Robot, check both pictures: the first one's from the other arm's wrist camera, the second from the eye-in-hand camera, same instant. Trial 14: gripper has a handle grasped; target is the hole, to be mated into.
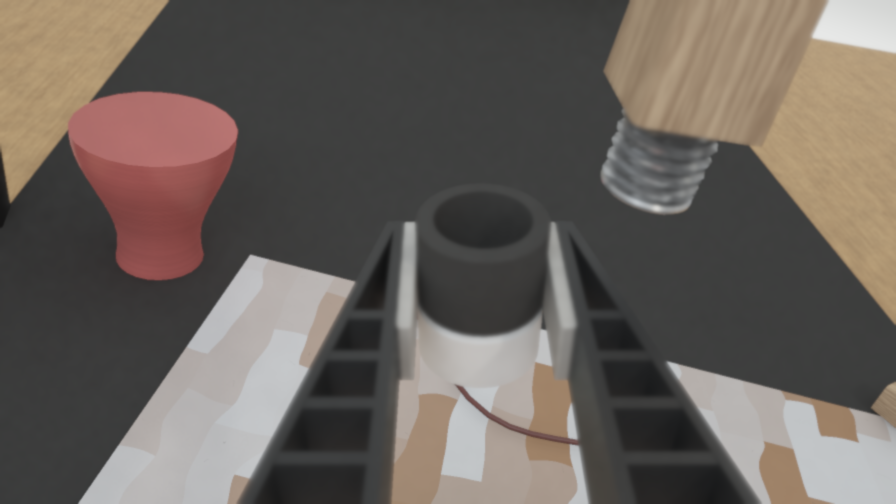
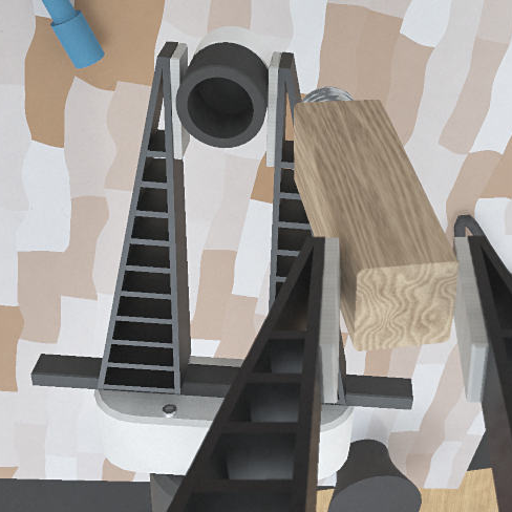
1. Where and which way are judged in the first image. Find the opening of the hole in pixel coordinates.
(483, 218)
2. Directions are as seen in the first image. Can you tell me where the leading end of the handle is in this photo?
(644, 189)
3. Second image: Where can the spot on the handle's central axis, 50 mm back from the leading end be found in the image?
(369, 218)
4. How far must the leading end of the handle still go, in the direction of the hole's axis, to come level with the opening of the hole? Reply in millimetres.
4.1 mm
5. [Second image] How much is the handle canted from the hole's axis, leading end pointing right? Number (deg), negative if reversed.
-11
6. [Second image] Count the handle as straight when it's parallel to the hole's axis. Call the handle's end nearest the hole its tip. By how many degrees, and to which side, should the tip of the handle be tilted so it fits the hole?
11° to the right
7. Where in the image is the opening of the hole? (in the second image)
(220, 108)
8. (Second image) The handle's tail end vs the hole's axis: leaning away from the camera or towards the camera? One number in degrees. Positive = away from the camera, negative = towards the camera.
-3
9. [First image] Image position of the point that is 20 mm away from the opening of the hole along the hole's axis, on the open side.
(487, 109)
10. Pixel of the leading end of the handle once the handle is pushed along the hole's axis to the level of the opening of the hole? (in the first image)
(640, 209)
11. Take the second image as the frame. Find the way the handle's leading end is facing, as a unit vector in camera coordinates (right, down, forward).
[-0.21, -0.56, 0.80]
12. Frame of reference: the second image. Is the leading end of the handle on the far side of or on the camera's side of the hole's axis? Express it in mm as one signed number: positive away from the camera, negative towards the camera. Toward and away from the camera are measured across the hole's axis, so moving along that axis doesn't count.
-6.7
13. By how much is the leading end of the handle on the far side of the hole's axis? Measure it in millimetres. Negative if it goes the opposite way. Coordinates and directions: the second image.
-6.7
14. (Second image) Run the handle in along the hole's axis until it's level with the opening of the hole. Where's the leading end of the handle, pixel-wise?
(327, 108)
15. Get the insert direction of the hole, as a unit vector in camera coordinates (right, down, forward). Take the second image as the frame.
[-0.01, -0.58, 0.81]
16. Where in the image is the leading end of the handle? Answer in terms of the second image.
(326, 115)
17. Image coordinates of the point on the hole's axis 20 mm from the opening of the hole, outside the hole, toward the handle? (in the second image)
(208, 144)
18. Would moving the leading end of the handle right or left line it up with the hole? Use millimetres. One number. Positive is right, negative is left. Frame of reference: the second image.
-26.1
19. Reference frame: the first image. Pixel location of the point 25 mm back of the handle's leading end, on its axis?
(703, 46)
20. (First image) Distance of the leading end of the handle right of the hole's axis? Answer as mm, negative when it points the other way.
25.9
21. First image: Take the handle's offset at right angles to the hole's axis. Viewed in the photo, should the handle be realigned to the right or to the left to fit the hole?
Left
